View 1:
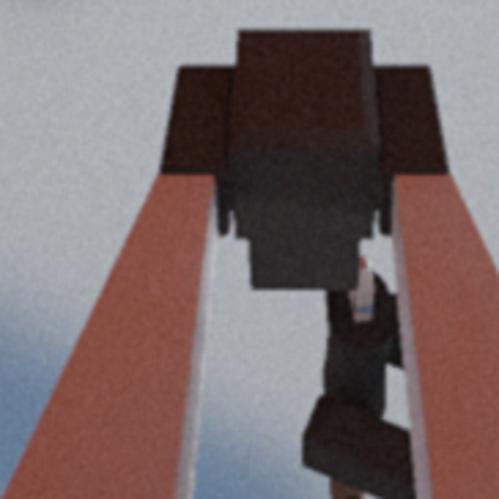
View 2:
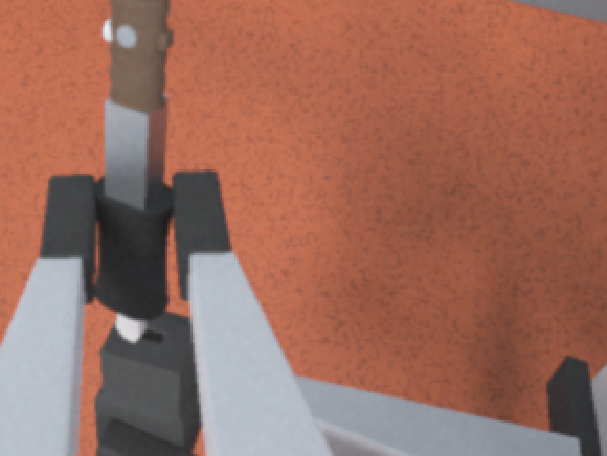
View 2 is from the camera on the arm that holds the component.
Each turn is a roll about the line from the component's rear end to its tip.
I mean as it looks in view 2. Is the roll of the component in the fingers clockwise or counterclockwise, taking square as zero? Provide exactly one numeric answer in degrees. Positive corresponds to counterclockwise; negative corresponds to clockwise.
-31
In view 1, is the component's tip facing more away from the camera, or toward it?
Toward
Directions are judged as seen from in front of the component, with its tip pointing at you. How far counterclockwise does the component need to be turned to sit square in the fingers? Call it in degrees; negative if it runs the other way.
-31
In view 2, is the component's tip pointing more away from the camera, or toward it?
Away
